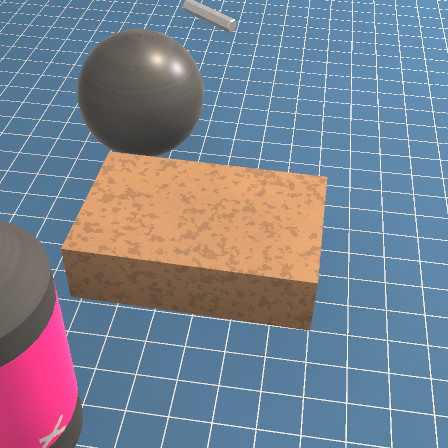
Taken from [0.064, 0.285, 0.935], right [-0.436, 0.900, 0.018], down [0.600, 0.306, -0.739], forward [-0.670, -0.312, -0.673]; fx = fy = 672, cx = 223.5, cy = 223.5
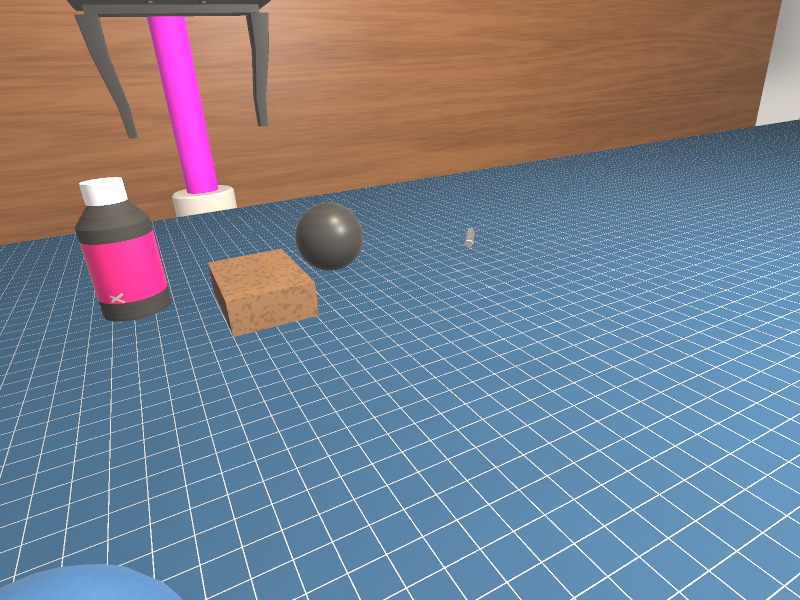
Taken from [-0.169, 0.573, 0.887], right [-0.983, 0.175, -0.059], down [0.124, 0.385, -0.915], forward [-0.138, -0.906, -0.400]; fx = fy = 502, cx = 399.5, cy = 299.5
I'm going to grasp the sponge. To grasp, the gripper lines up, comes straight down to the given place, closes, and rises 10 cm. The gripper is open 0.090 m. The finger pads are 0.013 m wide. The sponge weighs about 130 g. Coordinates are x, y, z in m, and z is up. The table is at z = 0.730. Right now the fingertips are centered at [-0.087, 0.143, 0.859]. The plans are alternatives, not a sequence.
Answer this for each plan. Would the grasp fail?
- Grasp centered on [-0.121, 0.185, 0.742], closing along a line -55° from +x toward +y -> Yes.
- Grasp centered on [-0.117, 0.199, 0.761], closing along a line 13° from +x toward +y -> Yes.
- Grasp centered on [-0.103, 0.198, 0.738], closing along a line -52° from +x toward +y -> Yes.
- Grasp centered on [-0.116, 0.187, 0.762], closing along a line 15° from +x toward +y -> Yes.
